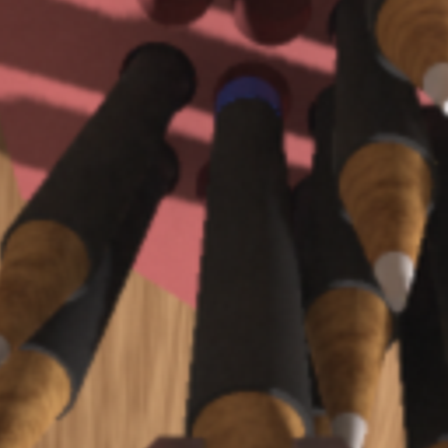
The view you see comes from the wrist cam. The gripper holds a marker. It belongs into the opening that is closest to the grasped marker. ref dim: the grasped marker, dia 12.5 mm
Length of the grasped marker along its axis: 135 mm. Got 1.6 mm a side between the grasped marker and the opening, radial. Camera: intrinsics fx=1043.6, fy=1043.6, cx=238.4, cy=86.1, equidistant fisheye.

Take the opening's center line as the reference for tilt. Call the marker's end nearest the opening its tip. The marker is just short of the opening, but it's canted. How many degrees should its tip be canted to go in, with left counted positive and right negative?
-4.8°
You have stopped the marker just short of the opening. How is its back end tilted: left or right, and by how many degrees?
Right, 4.8°
